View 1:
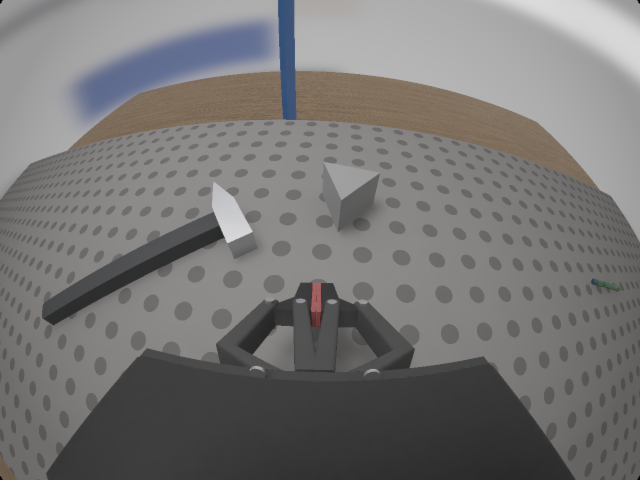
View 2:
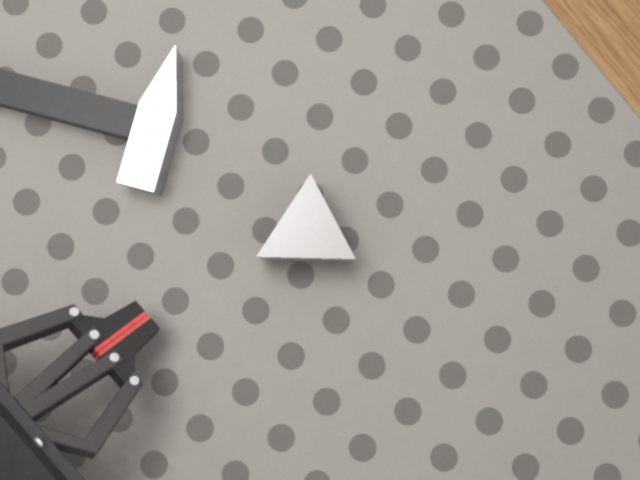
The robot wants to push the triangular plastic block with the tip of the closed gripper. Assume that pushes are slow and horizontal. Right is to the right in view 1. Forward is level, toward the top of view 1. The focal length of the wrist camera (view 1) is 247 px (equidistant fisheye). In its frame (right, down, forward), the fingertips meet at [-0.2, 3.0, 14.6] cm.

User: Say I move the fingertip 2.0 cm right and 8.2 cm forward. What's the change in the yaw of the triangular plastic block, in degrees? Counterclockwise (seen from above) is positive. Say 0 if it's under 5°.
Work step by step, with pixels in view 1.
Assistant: The push goes from [316, 289] to [342, 197].
In view 1, it goes mostly up.
The center of mass is at [346, 193]. Projected to the push's height, it's at [347, 188].
The push's line passes through the center of mass.
Pushing up, through the center of mass, slides it with almost no turn.
Answer: 0
